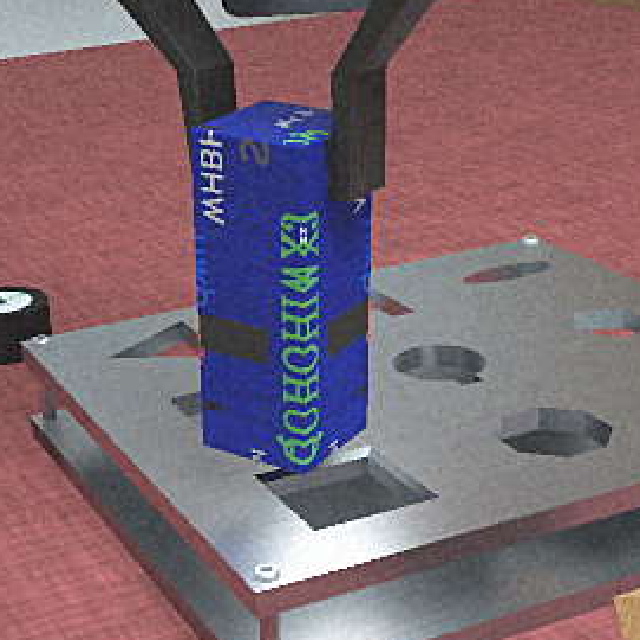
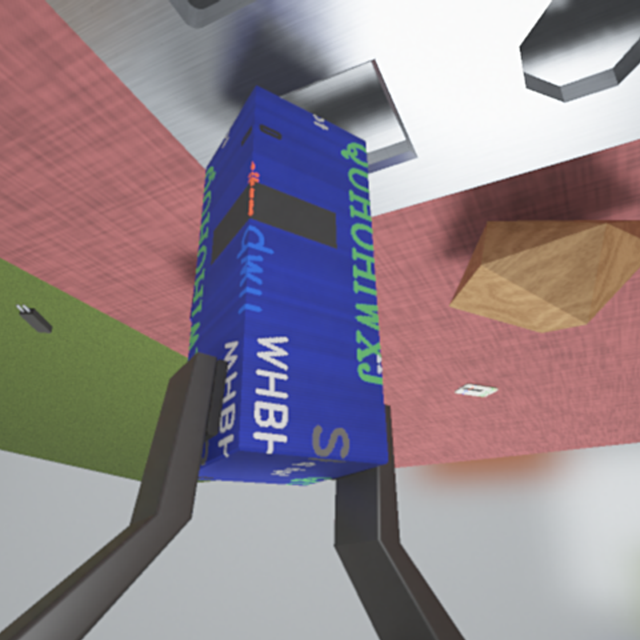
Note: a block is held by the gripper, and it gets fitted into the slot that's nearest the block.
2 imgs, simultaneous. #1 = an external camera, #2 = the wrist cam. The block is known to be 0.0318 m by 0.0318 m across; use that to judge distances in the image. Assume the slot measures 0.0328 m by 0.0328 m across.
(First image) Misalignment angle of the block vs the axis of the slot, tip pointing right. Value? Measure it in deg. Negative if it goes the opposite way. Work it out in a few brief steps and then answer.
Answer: Tip at (286,437)
50 mm back along its center line: (284,259)
If it were straight, that would be at (277,257)
The difference has a component of 6.3 px right
At about 3.97 px/mm, that's 6.3 / 3.97 = 1.6 mm
Its back end leans asin(1.6 / 50) = 2° that way, so its tip points left
Answer: -2
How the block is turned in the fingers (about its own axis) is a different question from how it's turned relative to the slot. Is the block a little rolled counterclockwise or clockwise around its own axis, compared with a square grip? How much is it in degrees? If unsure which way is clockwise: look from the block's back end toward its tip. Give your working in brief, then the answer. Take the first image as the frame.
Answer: Across its tip, its midline runs from (238,423) to (335,451)
Square in the fingers, that would run from (238,423) to (335,451)
So it's rolled about 0°
Answer: 0 deg
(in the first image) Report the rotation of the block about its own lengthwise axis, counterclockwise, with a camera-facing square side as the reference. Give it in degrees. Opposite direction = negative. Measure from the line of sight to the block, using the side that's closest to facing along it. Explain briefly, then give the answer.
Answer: Across its tip, its midline runs from (238,423) to (335,451)
Square to the camera, that would run from (228,438) to (343,436)
So it's rolled about 33° clockwise
Answer: -33
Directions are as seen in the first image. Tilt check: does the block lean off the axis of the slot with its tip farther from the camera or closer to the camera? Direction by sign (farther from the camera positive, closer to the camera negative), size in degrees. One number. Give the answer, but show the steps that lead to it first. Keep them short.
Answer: If it were straight, the block would be seen about 65° from end-on
It's seen about 63° from end-on
Its back end leans 65 - 63 = 2° closer to the camera, so its tip points farther from the camera
Answer: 2
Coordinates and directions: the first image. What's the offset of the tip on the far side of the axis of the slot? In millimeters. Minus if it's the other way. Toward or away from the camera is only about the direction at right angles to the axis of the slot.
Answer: 5.0
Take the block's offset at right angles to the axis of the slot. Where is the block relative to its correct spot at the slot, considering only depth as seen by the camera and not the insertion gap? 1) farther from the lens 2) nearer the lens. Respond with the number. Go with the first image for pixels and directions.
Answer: 1
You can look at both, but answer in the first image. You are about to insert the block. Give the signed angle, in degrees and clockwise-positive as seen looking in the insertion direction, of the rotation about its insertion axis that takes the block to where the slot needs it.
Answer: +31°
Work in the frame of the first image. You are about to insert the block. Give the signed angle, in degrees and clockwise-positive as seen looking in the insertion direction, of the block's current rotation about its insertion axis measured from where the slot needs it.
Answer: -31°
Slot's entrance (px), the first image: (344,486)
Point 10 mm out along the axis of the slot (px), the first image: (343,452)
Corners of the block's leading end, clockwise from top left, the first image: (206,446), (269,403), (364,428), (304,475)
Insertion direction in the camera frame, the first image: [0.05, 0.90, 0.44]
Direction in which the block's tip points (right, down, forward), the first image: [0.02, 0.88, 0.47]
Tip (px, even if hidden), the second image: (284,152)
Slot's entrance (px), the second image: (339,134)
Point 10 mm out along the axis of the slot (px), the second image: (339,160)
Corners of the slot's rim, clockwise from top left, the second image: (260,111), (370,67), (410,155), (315,187)
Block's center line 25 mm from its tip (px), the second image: (282,229)
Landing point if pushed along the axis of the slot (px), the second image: (286,119)
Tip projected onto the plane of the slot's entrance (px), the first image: (288,479)
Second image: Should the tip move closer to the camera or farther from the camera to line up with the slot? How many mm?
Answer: 4.3 mm farther
